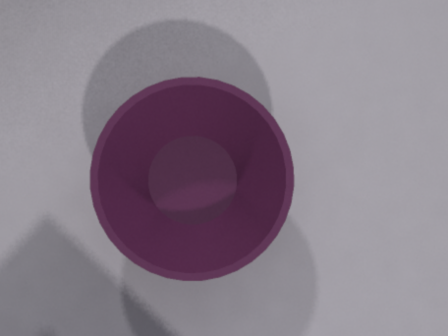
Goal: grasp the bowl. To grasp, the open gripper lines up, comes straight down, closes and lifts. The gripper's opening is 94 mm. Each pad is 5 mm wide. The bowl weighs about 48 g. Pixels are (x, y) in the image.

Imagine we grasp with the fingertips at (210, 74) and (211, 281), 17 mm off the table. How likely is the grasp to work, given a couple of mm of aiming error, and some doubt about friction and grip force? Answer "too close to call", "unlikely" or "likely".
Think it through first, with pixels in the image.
Way in: clear.
The fingers overlap it by 15 mm from their tips.
Width at the pads: 86 mm
Once gripped, the pads press on it about 10° from head-on.
Weight: about 48 g
Center of mass: (192, 179), 9 mm horizontally from the middle of where it's gripped
The pads can hold that.
Answer: likely
